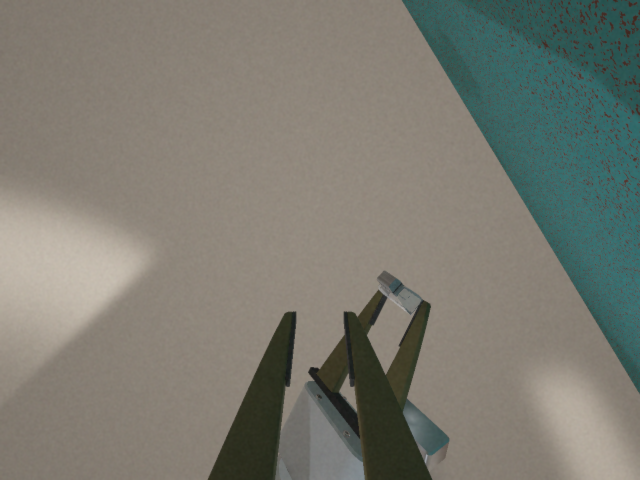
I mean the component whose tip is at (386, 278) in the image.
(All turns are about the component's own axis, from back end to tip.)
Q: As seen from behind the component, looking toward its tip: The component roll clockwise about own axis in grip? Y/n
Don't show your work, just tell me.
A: No

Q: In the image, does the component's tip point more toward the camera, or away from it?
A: Toward

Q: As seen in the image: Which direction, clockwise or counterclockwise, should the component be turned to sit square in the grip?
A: Counterclockwise
